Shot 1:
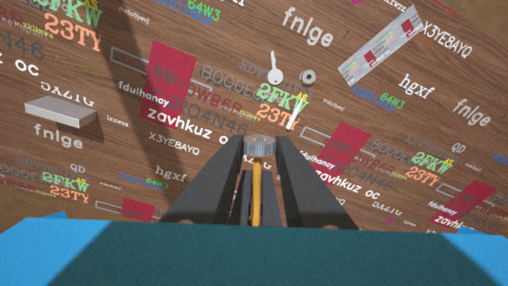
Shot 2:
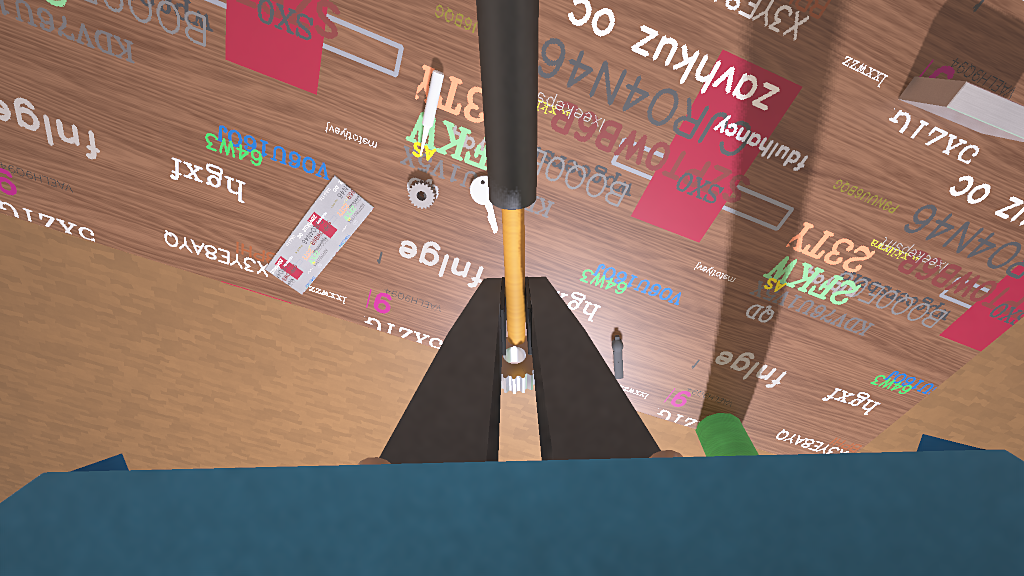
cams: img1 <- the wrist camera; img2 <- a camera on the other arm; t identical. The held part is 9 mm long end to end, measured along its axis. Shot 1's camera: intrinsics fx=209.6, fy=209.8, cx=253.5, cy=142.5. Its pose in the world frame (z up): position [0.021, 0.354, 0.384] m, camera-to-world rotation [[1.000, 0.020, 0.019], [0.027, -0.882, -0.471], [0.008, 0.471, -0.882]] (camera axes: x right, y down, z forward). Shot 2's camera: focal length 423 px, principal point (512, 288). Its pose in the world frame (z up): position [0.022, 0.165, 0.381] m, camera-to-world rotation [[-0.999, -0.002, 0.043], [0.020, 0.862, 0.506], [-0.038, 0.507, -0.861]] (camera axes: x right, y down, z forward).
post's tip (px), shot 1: (257, 159)
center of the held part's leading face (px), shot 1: (259, 150)
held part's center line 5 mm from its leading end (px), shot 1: (259, 144)
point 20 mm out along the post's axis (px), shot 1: (258, 134)
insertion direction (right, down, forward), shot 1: [-0.03, 0.94, 0.33]
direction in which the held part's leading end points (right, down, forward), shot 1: [-0.03, 0.94, 0.33]
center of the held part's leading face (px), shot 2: (514, 355)
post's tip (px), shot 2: (516, 338)
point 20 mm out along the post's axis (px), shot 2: (517, 371)
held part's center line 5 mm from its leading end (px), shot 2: (514, 363)
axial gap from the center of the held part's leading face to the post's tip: 7.8 mm
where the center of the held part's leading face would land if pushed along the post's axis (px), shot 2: (514, 341)
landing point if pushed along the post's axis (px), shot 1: (258, 160)

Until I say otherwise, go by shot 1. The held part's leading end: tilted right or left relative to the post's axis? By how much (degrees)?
0°

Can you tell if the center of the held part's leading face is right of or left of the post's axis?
right

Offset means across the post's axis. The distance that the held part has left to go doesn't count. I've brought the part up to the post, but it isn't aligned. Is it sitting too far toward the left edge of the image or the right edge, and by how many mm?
The right edge, 1.0 mm

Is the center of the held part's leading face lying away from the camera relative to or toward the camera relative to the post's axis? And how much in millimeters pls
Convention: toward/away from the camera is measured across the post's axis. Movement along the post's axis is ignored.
1.5 mm toward
